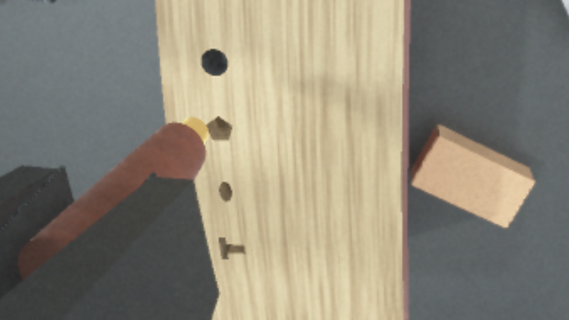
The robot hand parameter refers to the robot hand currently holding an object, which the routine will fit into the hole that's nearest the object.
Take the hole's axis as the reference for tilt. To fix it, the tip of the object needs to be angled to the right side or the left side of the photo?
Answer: It needs to be angled to the left side.
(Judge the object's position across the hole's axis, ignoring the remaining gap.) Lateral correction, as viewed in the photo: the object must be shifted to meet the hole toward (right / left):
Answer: Left
